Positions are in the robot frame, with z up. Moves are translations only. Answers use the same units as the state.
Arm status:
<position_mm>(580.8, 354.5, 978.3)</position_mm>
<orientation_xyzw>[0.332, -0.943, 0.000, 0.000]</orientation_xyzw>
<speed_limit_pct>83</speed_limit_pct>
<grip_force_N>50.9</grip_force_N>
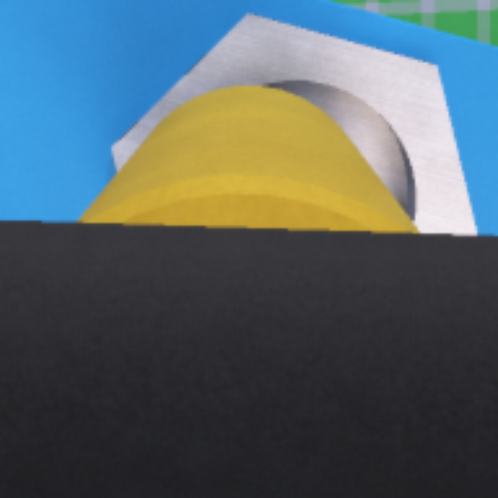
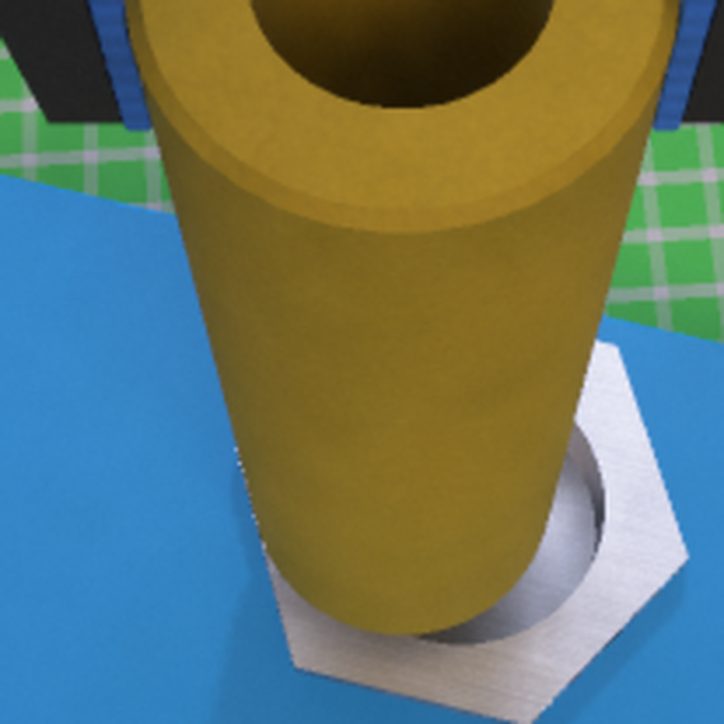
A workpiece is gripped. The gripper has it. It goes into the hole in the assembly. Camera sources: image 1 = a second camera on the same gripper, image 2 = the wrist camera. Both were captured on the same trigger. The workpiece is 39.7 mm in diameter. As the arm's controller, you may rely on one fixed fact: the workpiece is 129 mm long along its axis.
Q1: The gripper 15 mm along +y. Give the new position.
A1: (580.8, 369.5, 978.3)
